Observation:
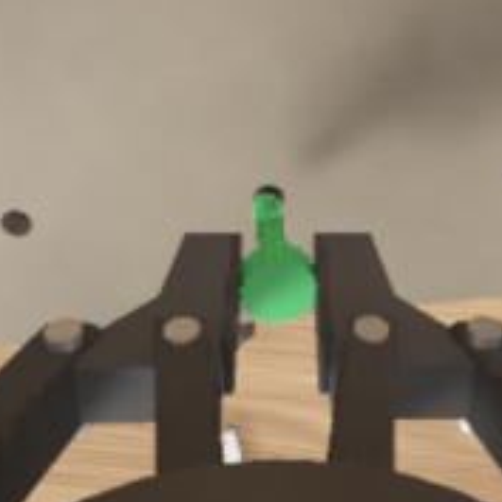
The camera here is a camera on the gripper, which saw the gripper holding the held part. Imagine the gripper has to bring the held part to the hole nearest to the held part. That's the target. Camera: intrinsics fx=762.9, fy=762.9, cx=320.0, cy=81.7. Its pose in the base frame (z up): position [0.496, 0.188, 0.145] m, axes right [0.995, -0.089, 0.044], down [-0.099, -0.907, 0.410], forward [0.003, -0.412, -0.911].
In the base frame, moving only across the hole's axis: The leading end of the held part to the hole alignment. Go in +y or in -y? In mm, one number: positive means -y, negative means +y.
3.4

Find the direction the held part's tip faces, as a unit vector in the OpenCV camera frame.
[-0.14, -0.41, 0.90]

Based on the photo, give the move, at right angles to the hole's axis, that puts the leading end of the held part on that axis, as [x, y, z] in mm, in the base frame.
[-0.1, -3.4, 0.0]

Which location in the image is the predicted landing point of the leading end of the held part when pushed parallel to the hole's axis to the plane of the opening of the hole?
[267, 183]

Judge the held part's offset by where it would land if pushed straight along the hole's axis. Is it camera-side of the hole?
Yes.

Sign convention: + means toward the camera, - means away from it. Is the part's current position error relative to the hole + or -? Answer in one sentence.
The error is +.

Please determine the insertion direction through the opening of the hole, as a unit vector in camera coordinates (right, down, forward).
[-0.04, -0.41, 0.91]

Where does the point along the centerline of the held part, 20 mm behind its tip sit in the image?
[276, 274]

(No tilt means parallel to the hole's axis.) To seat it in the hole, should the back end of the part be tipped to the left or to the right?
left

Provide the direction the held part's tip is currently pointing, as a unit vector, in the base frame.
[-0.10, 0.01, -1.00]

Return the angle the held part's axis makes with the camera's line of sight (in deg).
34°

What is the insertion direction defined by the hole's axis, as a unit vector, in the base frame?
[0.00, 0.00, -1.00]

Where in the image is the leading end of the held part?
[266, 204]

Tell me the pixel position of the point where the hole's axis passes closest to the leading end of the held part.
[268, 220]
